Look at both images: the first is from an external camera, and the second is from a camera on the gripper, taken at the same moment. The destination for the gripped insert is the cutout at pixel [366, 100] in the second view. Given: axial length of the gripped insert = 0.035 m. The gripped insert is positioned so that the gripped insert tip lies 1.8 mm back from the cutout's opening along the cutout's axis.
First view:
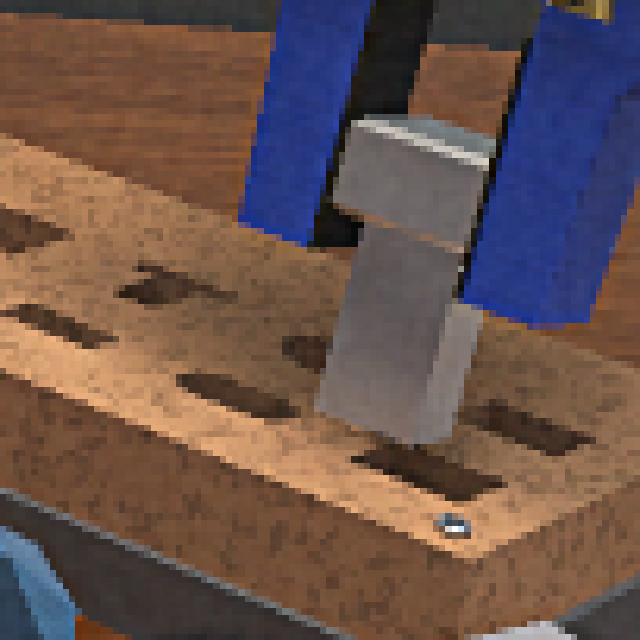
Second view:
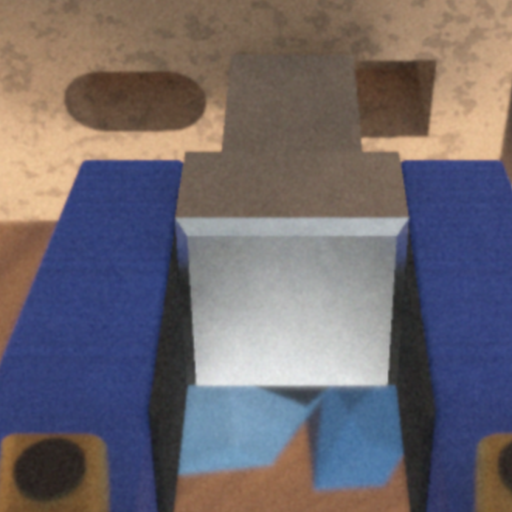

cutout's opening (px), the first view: (428, 471)
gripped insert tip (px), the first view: (380, 427)
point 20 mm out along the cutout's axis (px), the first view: (463, 310)
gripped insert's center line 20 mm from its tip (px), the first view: (424, 264)
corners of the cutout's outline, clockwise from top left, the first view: (347, 460), (396, 439), (508, 483), (460, 505)
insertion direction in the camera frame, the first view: [-0.14, 0.93, 0.35]
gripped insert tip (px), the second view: (291, 91)
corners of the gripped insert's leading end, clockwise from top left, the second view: (230, 53), (353, 53), (350, 128), (233, 128)
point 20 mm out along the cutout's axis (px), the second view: (379, 231)
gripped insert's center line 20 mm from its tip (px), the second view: (291, 201)
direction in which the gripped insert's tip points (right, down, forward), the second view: [0.00, -0.51, 0.86]
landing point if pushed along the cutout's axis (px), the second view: (291, 81)
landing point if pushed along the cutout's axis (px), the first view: (377, 441)

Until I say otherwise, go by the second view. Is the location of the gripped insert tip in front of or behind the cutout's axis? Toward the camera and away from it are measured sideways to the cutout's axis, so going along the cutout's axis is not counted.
in front

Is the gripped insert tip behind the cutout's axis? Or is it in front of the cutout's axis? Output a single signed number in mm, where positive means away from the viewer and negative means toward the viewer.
-3.5

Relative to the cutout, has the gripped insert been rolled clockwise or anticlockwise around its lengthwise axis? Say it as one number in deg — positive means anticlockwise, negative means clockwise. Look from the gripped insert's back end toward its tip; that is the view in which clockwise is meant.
0

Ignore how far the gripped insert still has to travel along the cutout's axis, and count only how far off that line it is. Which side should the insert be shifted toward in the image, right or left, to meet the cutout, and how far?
Right, 8.3 mm

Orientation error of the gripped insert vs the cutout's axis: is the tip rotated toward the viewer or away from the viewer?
away

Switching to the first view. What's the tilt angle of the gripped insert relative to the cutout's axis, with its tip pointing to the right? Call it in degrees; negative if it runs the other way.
-3

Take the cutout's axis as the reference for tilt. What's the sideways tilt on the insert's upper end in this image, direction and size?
Right, 3°
